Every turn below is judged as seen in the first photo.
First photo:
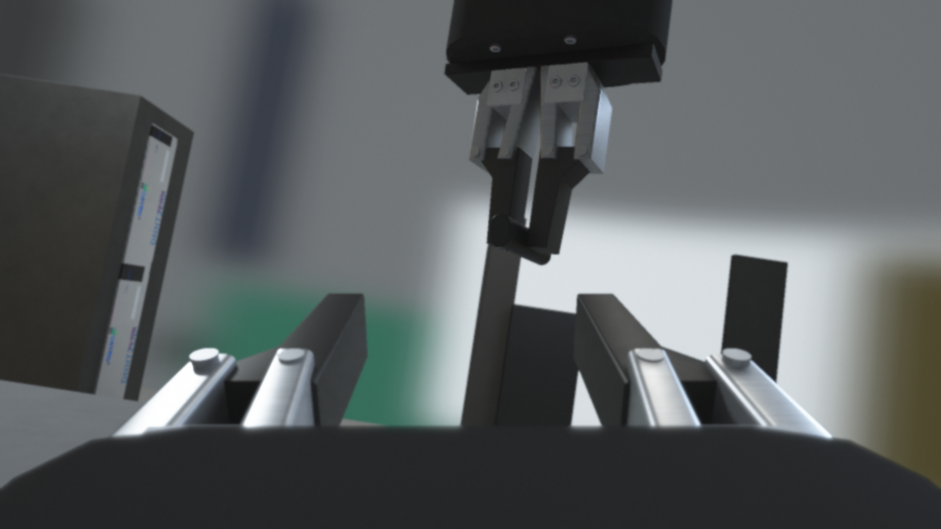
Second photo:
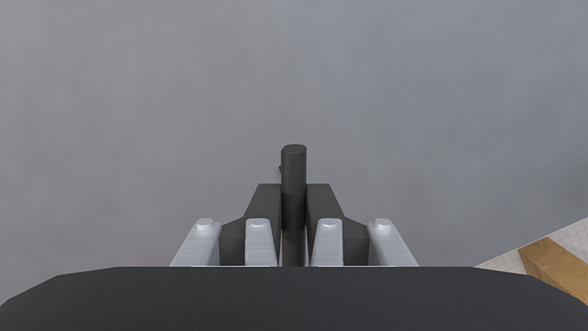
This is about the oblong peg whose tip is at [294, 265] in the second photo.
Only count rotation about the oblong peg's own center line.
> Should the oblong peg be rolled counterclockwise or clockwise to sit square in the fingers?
clockwise
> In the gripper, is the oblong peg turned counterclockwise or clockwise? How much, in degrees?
counterclockwise, 8.7°
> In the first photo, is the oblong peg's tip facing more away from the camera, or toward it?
toward
